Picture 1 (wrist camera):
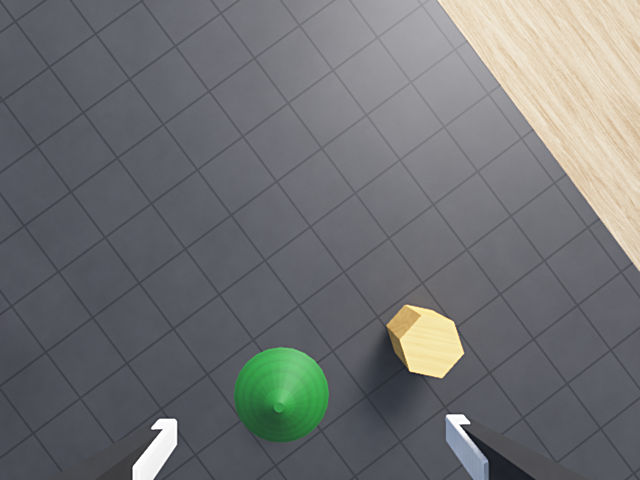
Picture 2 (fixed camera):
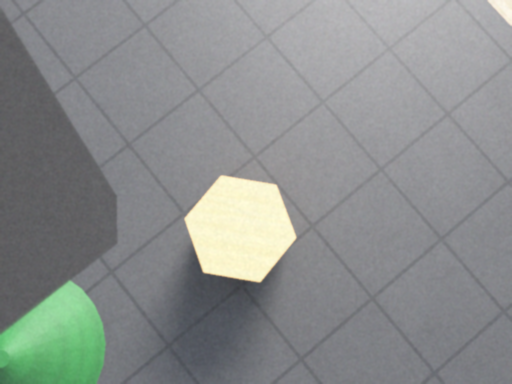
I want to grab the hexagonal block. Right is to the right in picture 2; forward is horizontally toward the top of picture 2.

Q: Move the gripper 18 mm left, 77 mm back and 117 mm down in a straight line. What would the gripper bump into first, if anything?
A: Nothing
